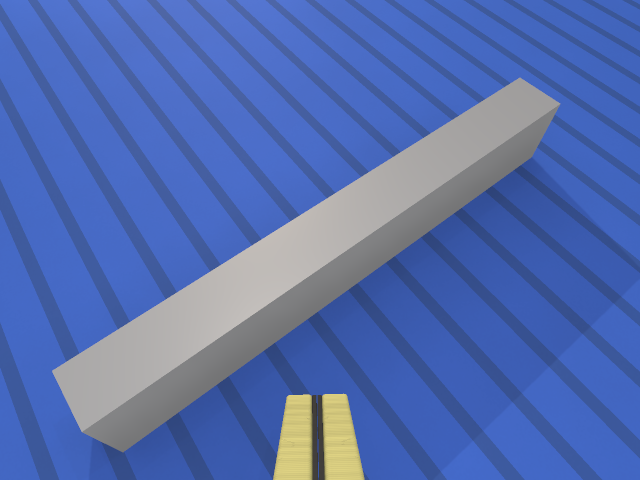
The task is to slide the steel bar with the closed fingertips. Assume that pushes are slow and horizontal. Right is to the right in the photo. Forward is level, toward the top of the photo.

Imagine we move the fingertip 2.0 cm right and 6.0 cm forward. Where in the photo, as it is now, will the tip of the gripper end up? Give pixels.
[376, 225]

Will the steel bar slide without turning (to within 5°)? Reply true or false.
true
